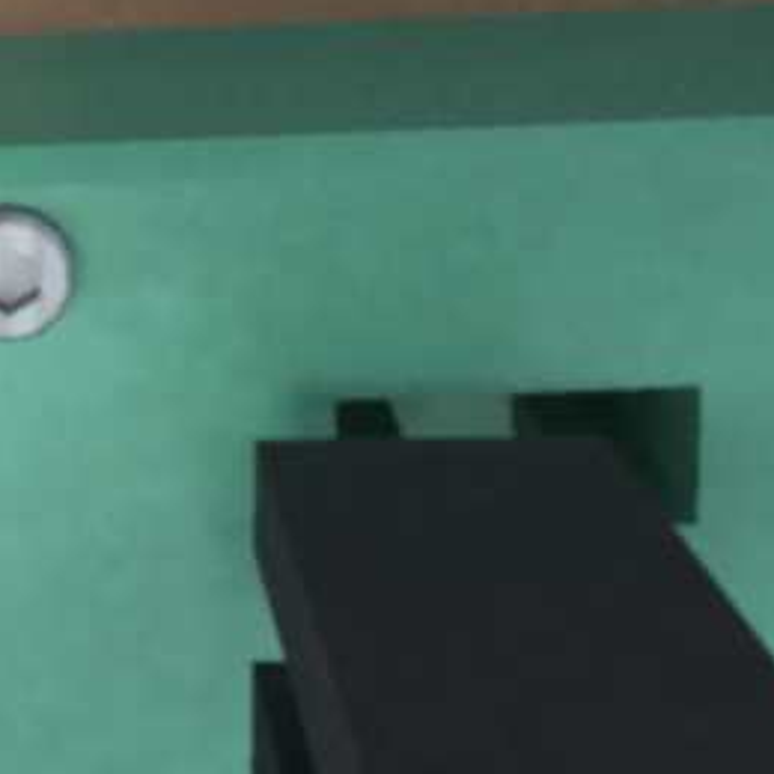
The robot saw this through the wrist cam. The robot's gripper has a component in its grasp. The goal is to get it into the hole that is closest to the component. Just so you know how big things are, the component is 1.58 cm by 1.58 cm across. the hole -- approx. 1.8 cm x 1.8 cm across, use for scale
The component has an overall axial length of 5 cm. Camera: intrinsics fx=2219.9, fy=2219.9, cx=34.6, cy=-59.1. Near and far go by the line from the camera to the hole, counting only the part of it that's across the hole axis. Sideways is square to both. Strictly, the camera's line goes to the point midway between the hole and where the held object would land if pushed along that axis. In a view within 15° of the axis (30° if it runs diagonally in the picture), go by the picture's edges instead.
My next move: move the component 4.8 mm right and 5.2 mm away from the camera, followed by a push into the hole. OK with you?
No. Swing the component's tail end 2° left and 4° away from the camera, pivoting on its tip. Roll it 2° counterclockwise, as seen from its tail end. Then make that move, and slide it straight in.
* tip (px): (426, 604)
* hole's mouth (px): (517, 560)
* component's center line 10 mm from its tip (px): (473, 710)
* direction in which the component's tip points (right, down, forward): [-0.02, -0.13, 0.99]
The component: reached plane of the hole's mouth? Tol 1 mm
no
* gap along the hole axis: 9.7 mm
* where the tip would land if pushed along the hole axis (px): (390, 504)
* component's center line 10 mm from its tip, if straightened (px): (470, 729)
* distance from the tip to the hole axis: 7.1 mm
